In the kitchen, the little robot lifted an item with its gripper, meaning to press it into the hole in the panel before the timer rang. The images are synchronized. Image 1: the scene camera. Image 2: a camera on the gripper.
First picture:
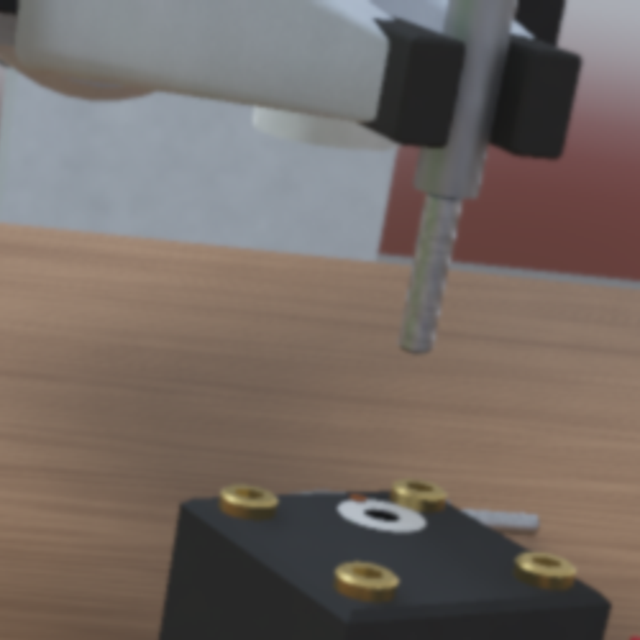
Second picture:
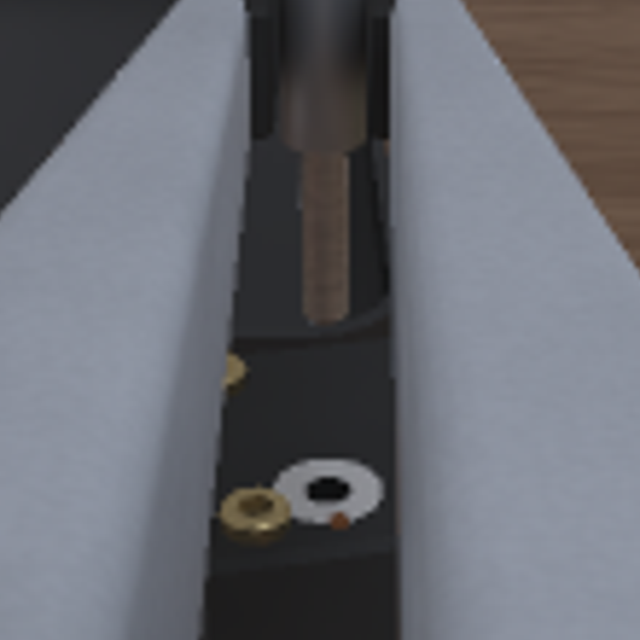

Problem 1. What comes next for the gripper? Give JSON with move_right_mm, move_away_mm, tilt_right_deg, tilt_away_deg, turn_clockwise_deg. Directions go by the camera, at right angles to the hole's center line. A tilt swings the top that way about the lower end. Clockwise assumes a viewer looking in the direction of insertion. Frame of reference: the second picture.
{"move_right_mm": 0.0, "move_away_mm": 0.0, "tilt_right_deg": 0, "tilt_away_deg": 0, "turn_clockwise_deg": 0}
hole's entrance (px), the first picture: (381, 515)
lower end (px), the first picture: (414, 351)
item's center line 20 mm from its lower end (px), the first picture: (449, 172)
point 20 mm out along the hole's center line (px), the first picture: (414, 347)
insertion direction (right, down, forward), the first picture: [-0.13, 0.92, 0.37]
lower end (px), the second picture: (325, 316)
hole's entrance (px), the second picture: (327, 490)
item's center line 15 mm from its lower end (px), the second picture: (324, 167)
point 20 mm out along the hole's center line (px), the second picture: (325, 312)
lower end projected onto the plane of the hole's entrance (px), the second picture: (327, 490)
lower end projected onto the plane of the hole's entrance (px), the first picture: (381, 515)
